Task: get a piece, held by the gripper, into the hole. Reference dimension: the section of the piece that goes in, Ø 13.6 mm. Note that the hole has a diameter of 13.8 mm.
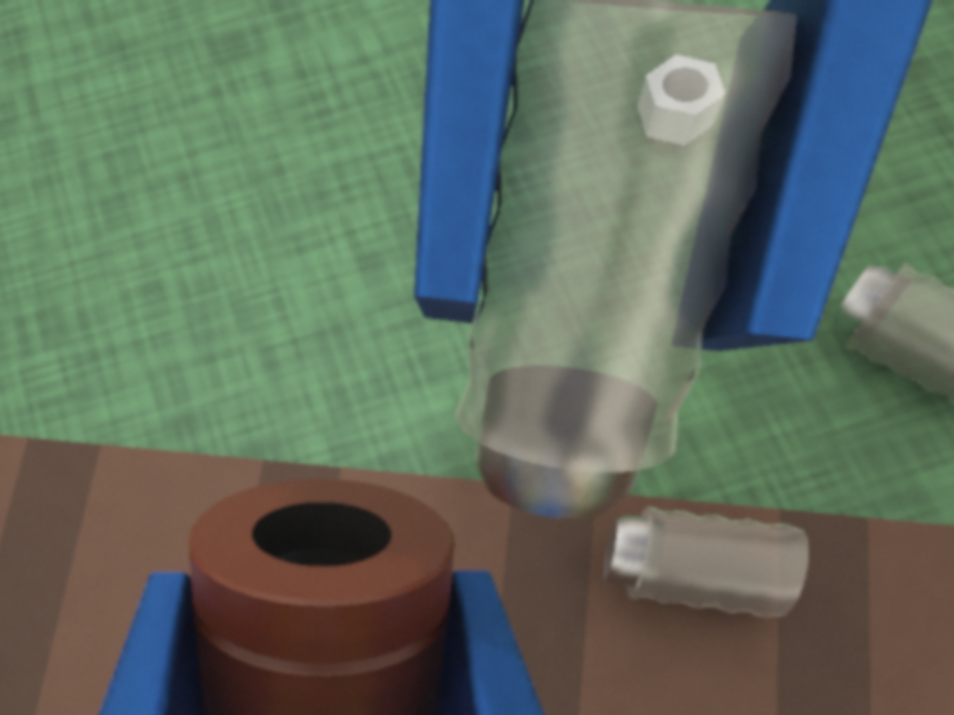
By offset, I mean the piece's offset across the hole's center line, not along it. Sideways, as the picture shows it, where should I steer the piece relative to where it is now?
Further left

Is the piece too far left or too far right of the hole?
right

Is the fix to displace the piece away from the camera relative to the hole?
Yes
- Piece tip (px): x=549, y=488
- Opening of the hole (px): x=321, y=532
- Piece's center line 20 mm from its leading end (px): x=607, y=238
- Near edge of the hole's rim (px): x=312, y=566
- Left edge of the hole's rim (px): x=252, y=527
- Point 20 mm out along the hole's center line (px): x=323, y=321
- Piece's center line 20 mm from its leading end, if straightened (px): x=592, y=237
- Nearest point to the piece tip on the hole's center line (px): x=322, y=454
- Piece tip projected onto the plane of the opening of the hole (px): x=536, y=569
